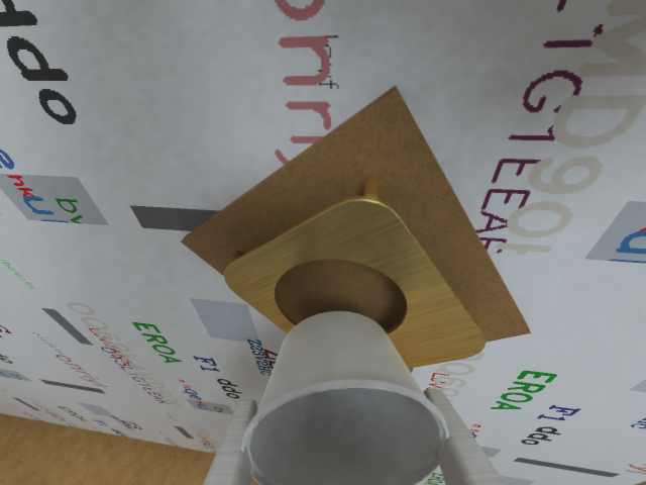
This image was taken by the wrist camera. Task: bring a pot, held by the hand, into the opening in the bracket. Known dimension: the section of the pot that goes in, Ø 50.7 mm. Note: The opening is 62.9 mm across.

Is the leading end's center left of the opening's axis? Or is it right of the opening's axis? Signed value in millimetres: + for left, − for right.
-1.7
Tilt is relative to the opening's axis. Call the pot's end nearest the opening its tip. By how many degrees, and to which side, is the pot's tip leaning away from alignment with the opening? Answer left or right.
10.4 degrees, left
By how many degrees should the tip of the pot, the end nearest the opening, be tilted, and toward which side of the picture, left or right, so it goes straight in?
10.4° to the right
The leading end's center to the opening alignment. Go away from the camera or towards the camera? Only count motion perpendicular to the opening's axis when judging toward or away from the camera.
towards
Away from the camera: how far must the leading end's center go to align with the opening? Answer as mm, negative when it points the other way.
-13.0
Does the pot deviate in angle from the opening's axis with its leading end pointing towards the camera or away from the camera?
away
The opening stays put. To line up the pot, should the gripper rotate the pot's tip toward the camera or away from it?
Rotate the tip 15.3° toward the camera.
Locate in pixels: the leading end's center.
(335, 354)
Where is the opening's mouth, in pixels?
(338, 306)
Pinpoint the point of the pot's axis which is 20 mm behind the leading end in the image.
(339, 394)
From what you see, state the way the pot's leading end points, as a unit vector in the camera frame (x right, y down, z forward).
[-0.04, -0.45, 0.89]
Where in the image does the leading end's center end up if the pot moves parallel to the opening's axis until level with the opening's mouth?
(339, 322)
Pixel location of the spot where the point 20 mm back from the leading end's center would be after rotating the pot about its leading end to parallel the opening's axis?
(329, 400)
